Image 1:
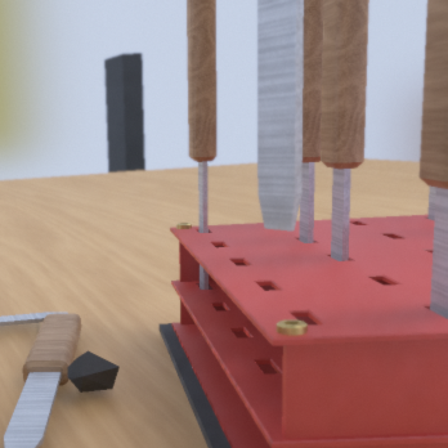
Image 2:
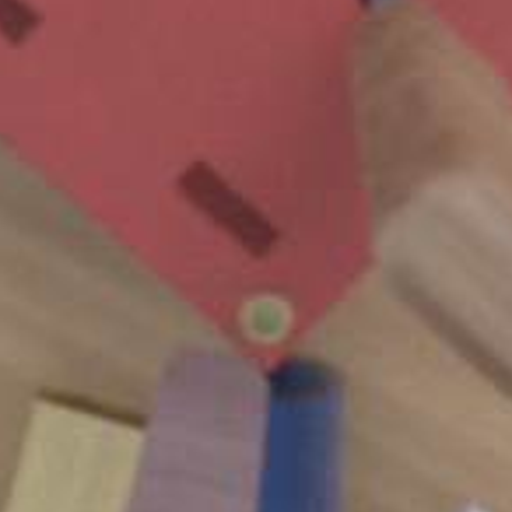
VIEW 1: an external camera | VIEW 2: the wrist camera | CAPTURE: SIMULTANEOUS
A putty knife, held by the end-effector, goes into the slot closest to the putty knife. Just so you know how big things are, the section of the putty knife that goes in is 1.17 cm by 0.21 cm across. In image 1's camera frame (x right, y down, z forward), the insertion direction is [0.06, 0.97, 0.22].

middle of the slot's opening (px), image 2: (229,211)
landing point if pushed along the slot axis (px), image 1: (278,326)
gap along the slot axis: 22.3 mm
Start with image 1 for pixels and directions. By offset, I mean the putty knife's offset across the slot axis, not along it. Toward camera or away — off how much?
9.0 mm toward the camera.
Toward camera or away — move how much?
9.0 mm away from the camera.
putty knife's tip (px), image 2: (218,357)
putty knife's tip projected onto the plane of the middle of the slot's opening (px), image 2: (225,297)
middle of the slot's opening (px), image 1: (306,317)
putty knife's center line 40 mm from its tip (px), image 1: (279,43)
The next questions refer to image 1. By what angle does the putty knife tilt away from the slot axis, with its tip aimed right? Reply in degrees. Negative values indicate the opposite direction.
0
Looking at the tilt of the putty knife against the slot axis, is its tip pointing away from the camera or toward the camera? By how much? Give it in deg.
toward, 1°
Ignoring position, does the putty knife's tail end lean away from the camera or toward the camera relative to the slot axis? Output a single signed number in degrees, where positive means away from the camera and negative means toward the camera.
1
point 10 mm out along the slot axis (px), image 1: (307,275)
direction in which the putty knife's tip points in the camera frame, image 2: [0.00, -0.25, 0.97]
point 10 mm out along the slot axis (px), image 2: (226,234)
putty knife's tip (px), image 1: (279,229)
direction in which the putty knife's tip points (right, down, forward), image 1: [0.05, 0.98, 0.19]
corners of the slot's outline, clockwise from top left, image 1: (289,311), (308,310), (325,324), (305,325)
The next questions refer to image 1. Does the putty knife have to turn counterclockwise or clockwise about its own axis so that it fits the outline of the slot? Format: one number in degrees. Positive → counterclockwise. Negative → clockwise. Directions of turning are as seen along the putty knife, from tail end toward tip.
-29
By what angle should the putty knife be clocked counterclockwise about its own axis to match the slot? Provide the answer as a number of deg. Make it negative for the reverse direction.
-29
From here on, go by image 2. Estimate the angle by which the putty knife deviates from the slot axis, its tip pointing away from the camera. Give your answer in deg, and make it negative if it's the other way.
1
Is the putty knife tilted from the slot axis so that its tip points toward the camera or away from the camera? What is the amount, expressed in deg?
away, 1°
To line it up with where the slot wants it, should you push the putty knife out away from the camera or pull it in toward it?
Pull in
